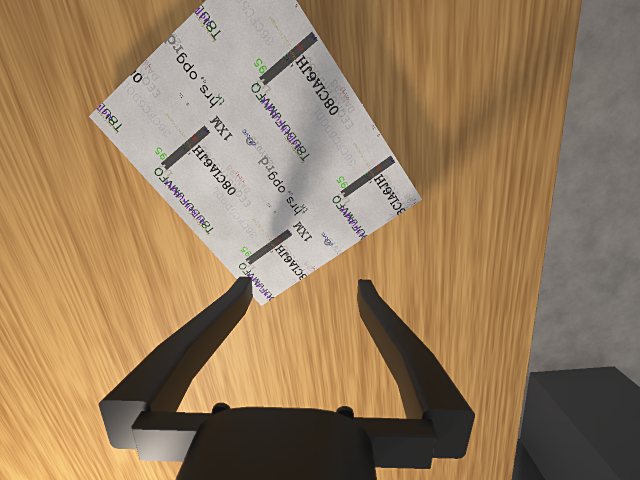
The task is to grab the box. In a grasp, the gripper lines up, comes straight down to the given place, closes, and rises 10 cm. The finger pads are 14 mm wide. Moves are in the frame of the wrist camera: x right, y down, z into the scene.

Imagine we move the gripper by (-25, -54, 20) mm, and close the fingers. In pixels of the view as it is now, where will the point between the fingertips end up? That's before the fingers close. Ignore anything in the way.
(268, 199)

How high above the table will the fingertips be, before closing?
6 mm

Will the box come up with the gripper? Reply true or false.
false
